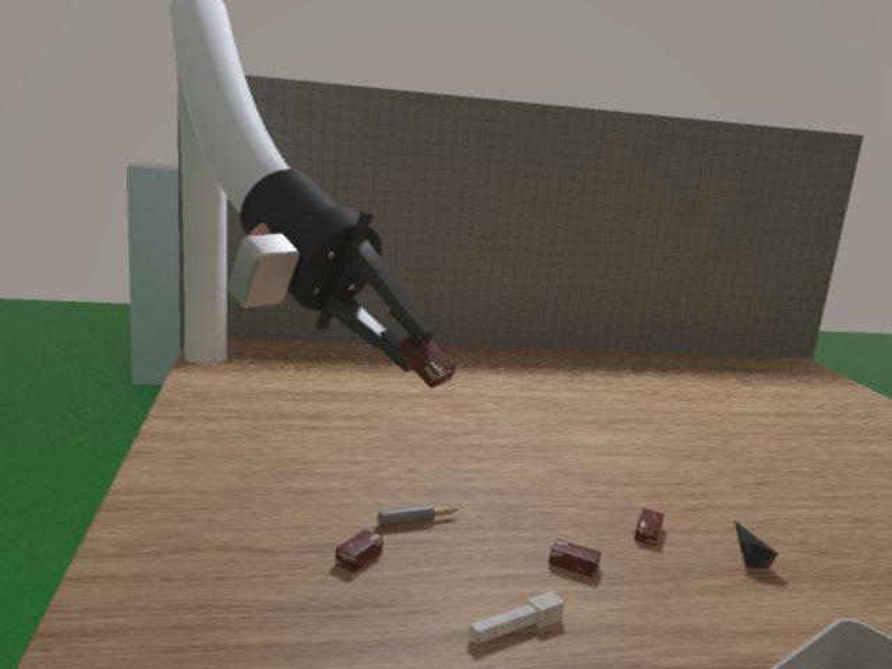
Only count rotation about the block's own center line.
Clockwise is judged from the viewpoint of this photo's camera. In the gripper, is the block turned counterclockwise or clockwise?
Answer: Counterclockwise
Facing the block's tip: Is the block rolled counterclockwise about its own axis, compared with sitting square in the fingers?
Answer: Yes
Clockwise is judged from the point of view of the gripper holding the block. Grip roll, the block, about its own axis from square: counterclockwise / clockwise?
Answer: Clockwise
